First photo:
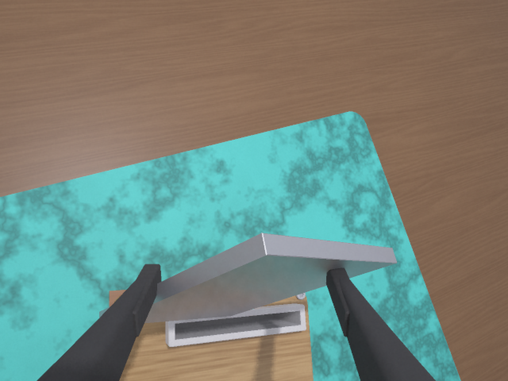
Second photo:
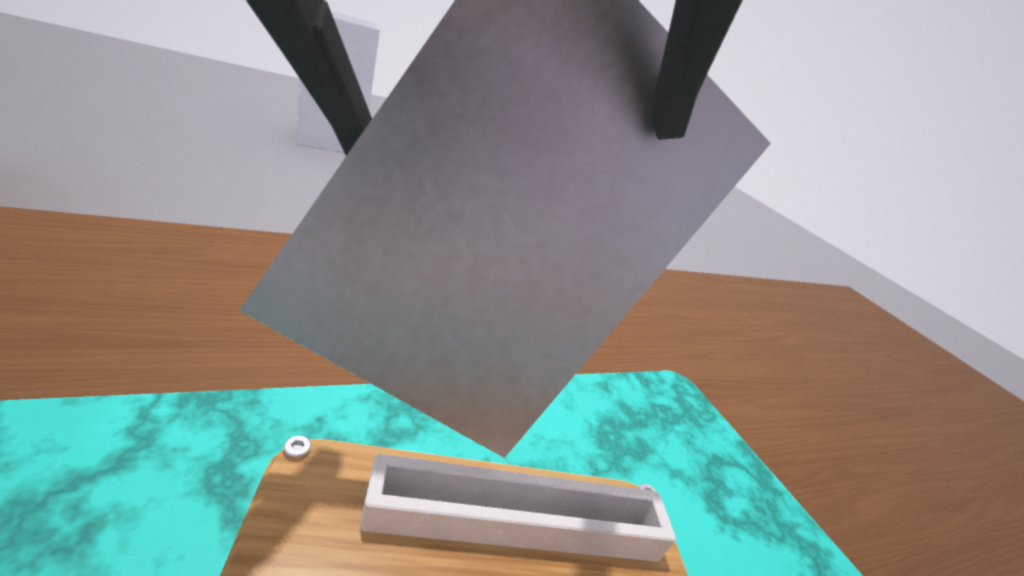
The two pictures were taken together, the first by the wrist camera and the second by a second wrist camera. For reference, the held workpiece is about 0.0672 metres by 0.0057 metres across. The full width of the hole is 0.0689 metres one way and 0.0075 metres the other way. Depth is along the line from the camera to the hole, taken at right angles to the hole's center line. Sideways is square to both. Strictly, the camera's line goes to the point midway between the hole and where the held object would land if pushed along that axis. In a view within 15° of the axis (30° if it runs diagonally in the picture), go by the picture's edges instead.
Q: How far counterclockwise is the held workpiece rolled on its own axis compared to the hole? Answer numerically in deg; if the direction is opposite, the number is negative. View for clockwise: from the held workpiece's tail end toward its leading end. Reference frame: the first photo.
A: -1
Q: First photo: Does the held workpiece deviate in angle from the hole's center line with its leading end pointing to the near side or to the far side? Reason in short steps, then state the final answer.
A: Leading end at [172, 314]
50 mm back along its center line: [247, 286]
If it were straight, that would be at [198, 328]
The difference has a component of 34.3 px to the far side
At about 2.72 px/mm, that's 34.3 / 2.72 = 12.6 mm
Its tail end leans asin(12.6 / 50) = 15° that way, so its leading end points to the near side
Answer: near side
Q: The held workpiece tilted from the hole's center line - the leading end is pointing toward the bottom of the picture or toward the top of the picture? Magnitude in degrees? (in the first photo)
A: down, 23°
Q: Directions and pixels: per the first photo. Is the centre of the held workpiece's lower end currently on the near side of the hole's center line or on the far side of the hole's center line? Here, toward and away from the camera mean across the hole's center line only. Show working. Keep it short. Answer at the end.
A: The first photo: leading end at [172, 314], hole at [241, 324]
The second photo: leading end at [386, 385], hole at [529, 497]
Let g be the gap along the axis, d the offset away from the first photo's camera, and s the offset downward in the first photo
s ≈ 7.6 mm
In the first photo it looks -30.6 mm out along the axis: 0.35 g + 0.94 d - 0.05 s = -30.6
In the second photo it looks 4.6 mm out along the axis: 0.64 g + 0.03 d - 0.77 s = 4.6
Solving: g = 18.2 mm, d = -38.9 mm
Answer: near side
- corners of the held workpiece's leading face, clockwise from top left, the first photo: [99, 311], [228, 304], [230, 316], [99, 327]
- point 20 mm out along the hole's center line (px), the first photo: [255, 329]
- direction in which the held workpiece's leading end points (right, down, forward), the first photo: [-0.67, 0.40, 0.62]
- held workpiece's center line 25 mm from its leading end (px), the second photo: [452, 299]
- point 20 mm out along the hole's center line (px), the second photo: [556, 441]
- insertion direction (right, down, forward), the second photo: [-0.28, 0.83, 0.49]
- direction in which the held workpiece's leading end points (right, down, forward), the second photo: [-0.61, 0.78, 0.14]
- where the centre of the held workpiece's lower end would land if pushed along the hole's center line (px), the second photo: [374, 440]
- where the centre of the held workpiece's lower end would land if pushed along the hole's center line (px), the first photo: [166, 310]
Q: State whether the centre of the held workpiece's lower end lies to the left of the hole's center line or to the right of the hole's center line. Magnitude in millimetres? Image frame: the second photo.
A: left, 39.9 mm
